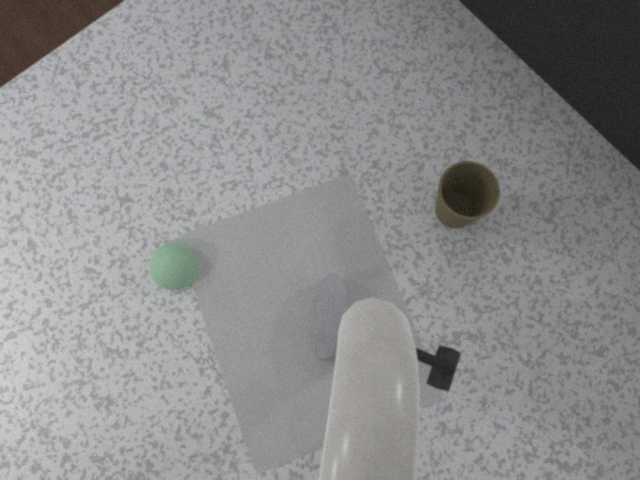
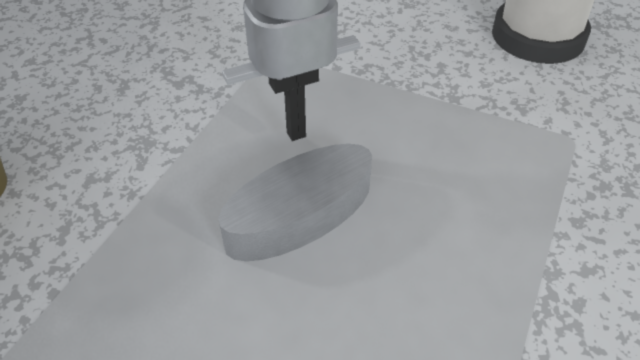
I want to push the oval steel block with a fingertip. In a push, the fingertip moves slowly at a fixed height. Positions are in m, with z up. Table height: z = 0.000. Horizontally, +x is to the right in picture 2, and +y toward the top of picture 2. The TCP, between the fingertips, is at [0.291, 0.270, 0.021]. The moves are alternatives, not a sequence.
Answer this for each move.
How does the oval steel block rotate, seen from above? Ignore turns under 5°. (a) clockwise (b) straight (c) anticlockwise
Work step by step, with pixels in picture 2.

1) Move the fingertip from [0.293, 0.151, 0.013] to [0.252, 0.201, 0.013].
Center of mass: [299, 200]
Path: [296, 267] to [239, 209]
Looking along the push, its line passes 0.037 m left of the center of mass.
Pushing on the left turns it clockwise.
Answer: a

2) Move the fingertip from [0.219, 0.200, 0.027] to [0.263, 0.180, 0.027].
Center of mass: [299, 200]
Path: [191, 197] to [251, 219]
Looking along the push, its line passes 0.038 m right of the center of mass.
Pushing on the right turns it counterclockwise.
Answer: c
